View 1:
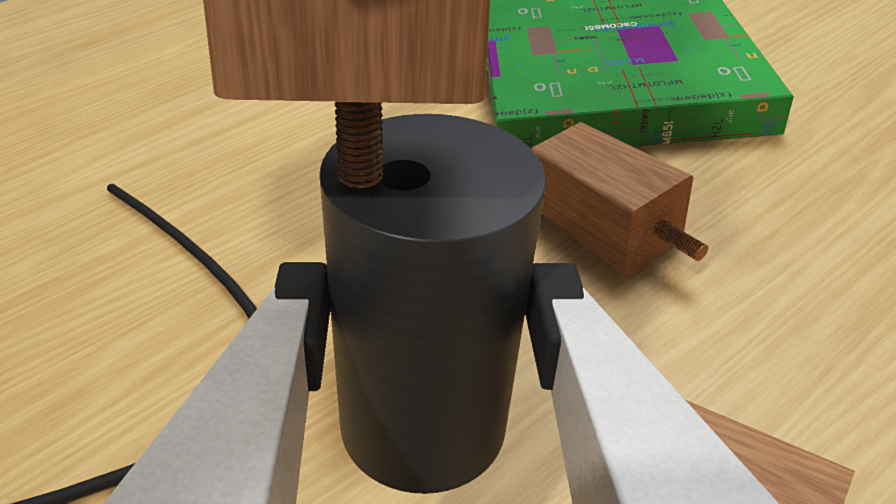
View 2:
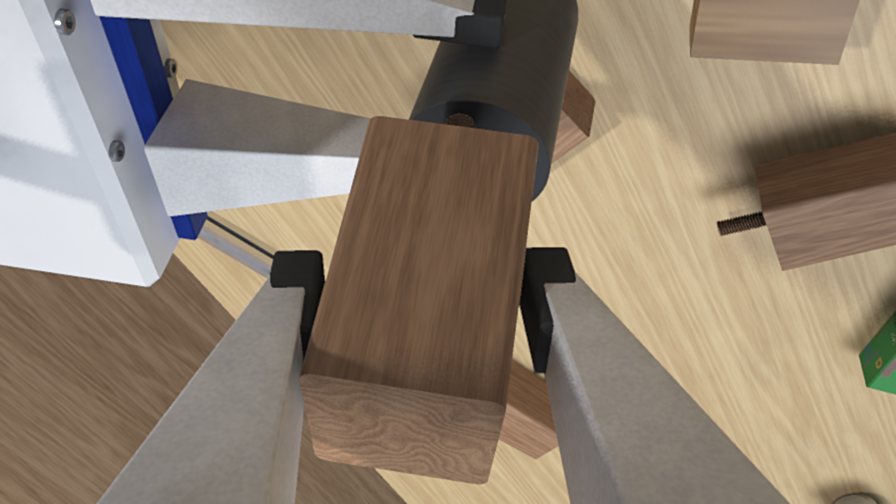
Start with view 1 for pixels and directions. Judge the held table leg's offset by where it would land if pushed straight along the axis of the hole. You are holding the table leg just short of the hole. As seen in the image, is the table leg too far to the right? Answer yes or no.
No
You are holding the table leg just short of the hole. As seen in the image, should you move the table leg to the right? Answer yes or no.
Yes
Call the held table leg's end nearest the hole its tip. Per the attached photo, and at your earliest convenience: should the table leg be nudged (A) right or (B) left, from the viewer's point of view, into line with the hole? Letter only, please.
A
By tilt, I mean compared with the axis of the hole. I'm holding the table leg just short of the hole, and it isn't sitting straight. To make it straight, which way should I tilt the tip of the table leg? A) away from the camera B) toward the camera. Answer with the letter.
A
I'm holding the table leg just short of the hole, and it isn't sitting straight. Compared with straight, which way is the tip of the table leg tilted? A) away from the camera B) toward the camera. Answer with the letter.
B
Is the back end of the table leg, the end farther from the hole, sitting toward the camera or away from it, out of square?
Away from it
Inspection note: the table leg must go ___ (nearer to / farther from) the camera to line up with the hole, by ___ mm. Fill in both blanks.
Farther from, 2 mm
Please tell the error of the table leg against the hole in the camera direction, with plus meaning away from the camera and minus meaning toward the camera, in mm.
-2 mm
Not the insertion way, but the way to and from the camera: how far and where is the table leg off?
2 mm too close to the camera
